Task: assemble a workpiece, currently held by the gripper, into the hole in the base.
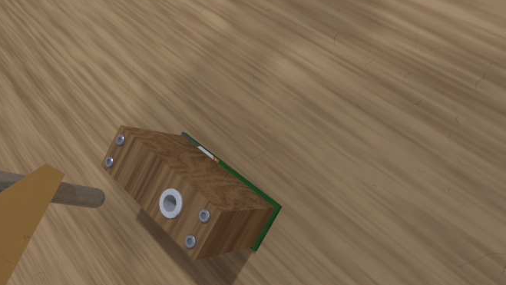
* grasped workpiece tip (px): [102, 199]
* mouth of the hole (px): [169, 203]
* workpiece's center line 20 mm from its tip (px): [54, 191]
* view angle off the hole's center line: 41°
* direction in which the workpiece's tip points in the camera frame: [0.54, 0.30, 0.79]
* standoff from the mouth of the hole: 35.0 mm
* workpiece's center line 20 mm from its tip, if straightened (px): [53, 200]
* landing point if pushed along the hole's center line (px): [166, 197]
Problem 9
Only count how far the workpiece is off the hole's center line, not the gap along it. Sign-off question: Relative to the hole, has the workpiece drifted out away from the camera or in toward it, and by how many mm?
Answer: Out away from the camera, 1.8 mm
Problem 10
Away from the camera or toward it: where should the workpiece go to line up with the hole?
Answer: Toward it
